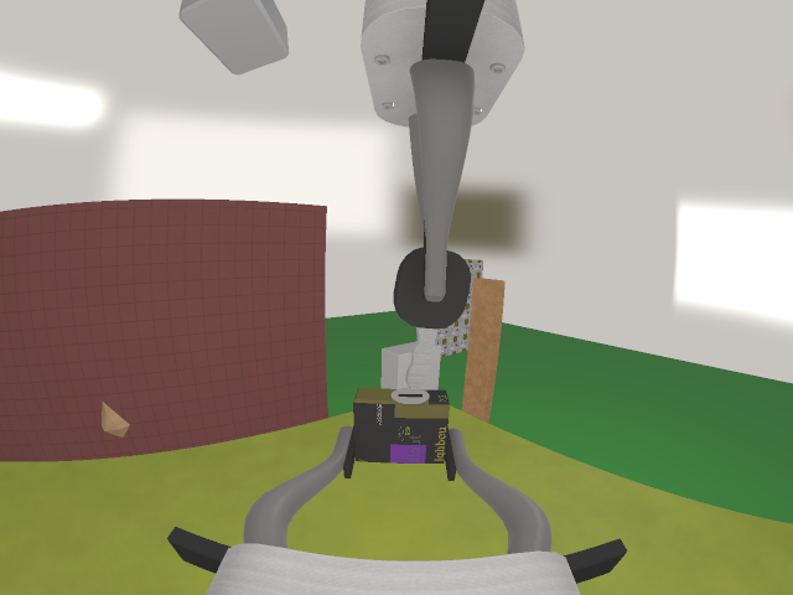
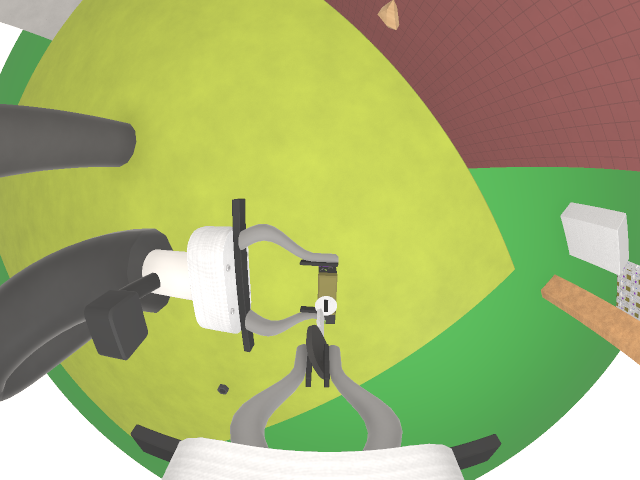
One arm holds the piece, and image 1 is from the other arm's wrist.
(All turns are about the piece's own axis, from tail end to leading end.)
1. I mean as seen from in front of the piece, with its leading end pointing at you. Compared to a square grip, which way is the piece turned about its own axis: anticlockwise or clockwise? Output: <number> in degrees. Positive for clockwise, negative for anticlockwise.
23
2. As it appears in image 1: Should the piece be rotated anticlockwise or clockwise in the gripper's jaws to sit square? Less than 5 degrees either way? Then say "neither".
Clockwise
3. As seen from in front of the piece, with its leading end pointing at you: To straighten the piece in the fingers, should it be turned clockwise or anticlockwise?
Anticlockwise
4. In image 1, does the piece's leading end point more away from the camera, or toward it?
Away
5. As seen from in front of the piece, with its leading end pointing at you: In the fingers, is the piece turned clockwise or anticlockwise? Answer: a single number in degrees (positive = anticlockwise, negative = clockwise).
-23
